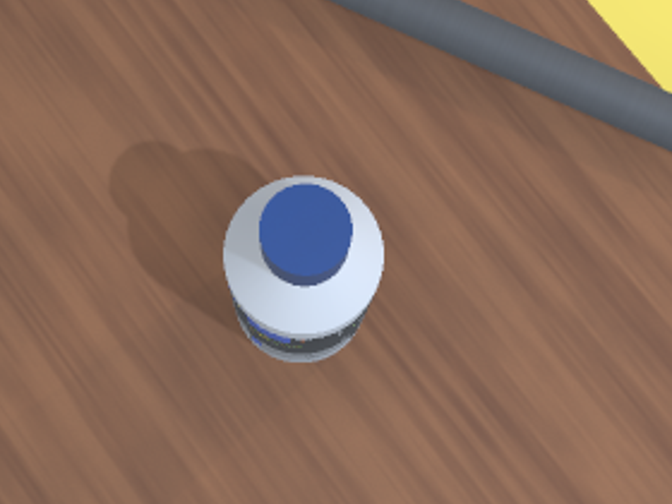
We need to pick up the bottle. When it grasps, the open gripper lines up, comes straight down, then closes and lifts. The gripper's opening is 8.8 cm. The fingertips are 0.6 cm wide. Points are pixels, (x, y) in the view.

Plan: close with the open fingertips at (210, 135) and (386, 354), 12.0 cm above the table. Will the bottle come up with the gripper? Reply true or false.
true
